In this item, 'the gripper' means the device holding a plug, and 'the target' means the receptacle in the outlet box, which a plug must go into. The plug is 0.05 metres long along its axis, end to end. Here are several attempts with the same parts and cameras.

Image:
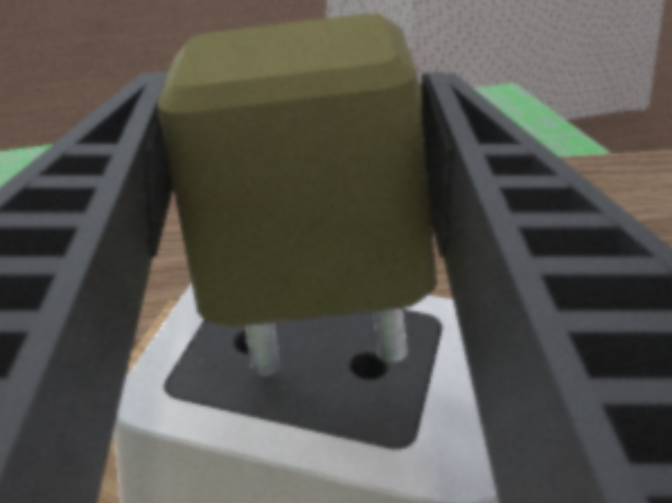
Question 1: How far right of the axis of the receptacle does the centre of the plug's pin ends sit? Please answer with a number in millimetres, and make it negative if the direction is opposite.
3.1

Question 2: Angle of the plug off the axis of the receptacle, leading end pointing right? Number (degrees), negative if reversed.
8

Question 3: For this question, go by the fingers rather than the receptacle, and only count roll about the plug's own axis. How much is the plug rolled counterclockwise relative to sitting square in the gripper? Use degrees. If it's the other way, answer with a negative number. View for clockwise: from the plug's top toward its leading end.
0

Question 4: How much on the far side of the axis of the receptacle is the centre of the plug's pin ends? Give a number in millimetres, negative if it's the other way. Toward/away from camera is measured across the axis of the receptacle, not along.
-5.1

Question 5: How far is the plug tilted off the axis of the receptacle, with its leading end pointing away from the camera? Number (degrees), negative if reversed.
-2
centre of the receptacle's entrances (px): (309, 353)
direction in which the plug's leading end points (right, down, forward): [0.13, 0.95, 0.30]
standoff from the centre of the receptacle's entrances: 2.7 mm

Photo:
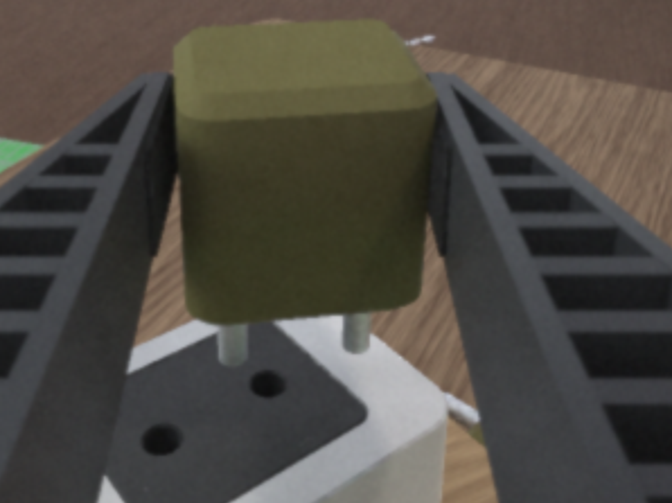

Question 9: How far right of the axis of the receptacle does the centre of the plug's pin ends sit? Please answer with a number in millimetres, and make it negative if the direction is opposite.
12.0

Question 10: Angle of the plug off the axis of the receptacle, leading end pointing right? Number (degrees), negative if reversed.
0

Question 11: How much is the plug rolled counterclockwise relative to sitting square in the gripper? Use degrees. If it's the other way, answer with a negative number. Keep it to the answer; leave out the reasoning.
9

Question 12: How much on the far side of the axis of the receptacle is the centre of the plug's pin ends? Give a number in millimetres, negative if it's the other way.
3.1

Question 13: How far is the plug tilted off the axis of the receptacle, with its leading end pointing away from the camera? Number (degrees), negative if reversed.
2
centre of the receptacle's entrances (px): (217, 410)
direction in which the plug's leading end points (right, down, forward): [-0.01, 0.93, 0.38]
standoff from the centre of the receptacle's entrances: 7.7 mm

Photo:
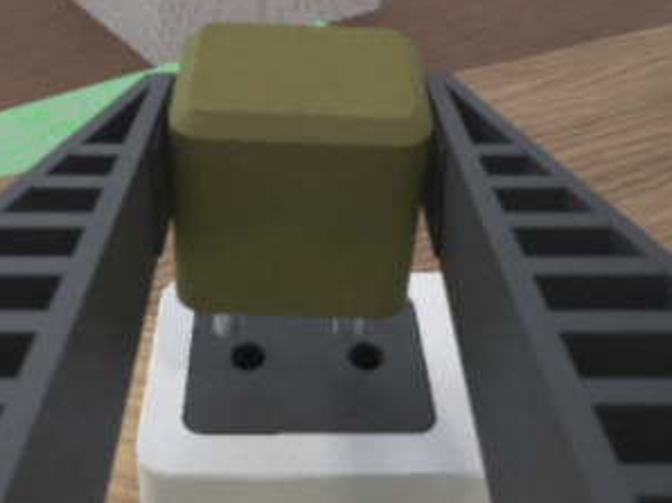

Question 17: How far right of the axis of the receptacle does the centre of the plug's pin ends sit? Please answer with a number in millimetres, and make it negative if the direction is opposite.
-3.3

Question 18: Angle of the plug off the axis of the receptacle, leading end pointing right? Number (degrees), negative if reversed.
-2

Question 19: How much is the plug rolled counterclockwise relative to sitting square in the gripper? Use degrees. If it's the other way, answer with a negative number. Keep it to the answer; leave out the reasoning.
0

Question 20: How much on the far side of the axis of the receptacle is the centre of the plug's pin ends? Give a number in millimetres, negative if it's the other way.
0.4

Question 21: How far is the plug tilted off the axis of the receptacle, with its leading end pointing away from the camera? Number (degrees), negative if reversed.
6
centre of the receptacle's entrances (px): (307, 356)
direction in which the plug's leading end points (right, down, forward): [-0.04, 0.86, 0.51]
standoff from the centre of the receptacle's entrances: 5.0 mm

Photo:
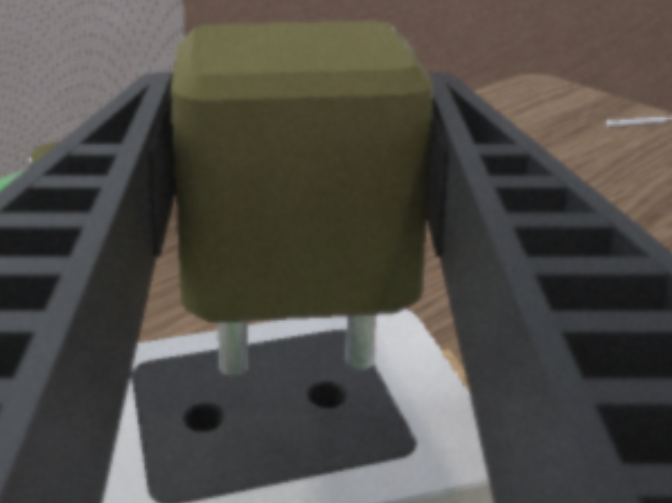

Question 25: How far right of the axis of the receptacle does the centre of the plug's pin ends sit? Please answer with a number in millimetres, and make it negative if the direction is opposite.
4.6

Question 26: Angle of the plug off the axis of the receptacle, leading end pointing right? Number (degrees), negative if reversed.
0

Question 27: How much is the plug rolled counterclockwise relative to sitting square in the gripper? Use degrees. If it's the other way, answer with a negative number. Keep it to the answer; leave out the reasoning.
5

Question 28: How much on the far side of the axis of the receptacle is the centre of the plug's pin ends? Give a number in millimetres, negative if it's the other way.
0.9

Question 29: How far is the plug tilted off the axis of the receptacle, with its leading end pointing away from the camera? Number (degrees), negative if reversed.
0
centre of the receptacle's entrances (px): (266, 405)
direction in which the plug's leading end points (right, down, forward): [0.00, 0.96, 0.29]
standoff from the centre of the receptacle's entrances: 6.3 mm

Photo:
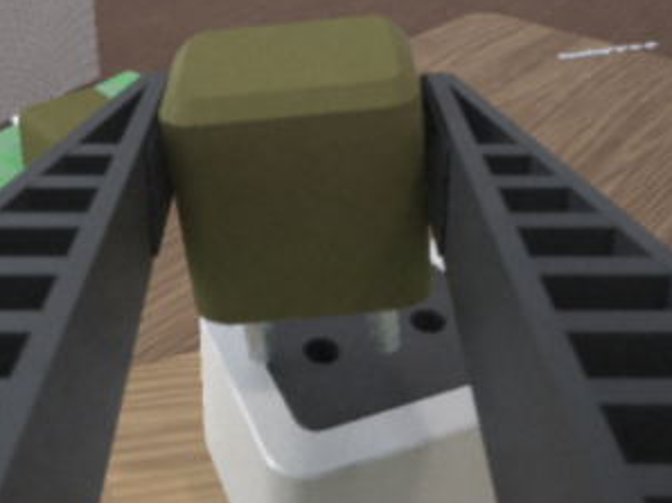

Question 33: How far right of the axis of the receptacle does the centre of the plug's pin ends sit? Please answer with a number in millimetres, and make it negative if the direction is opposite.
-8.2

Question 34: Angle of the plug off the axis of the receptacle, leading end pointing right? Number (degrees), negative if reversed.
6

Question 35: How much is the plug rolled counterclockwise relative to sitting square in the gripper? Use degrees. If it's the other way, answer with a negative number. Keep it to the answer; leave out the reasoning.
0

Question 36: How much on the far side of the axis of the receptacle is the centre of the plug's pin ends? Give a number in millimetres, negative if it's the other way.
-7.2

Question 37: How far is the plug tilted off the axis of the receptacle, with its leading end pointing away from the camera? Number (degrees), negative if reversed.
3
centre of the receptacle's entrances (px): (376, 335)
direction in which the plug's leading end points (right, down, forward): [0.11, 0.92, 0.38]
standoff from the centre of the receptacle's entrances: 2.4 mm

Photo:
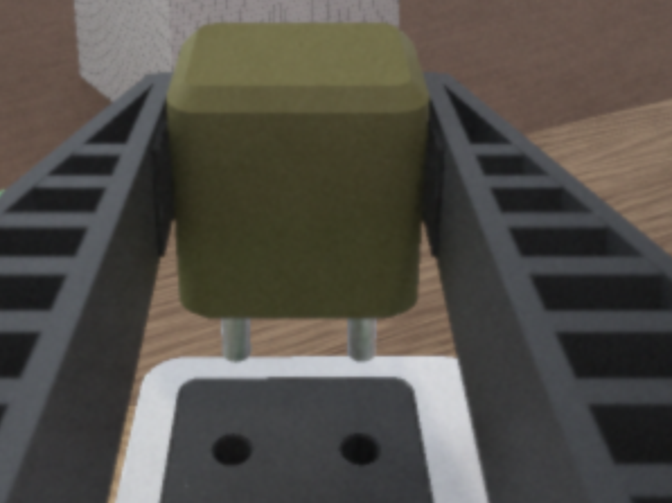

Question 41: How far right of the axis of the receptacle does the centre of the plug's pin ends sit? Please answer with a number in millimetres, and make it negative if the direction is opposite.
0.4

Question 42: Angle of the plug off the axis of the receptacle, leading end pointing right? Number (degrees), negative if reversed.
0

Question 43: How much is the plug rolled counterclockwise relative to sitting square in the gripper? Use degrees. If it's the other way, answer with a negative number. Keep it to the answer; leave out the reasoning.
0

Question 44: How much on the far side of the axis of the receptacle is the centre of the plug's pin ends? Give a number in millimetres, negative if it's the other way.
8.1

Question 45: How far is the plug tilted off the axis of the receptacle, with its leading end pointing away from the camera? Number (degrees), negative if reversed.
2
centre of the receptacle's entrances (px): (296, 449)
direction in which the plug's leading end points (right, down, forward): [0.00, 0.93, 0.37]
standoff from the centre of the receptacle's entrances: 10.4 mm

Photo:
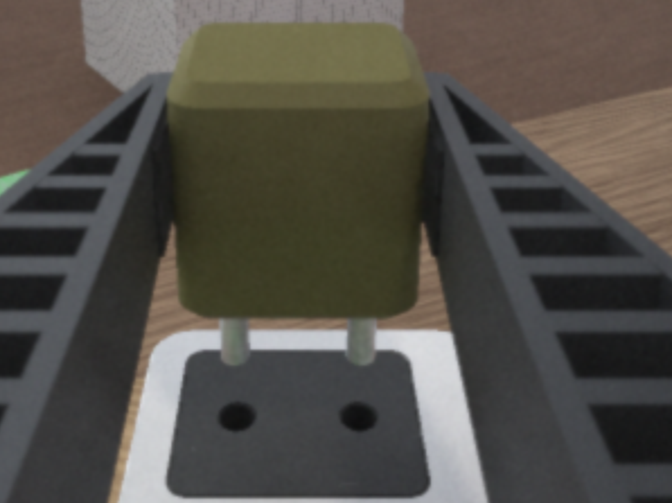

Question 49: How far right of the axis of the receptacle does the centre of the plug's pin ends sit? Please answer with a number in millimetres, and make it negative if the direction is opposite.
0.0

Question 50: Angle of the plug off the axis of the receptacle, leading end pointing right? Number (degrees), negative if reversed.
0

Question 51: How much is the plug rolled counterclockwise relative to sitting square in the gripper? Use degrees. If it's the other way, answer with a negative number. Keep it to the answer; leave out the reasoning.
0

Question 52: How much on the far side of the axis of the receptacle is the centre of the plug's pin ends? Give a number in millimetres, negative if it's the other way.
0.0

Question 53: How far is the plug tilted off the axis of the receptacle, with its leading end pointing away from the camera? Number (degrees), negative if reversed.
0
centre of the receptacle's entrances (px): (298, 416)
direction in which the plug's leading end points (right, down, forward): [0.00, 0.94, 0.34]
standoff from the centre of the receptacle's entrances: 11.2 mm
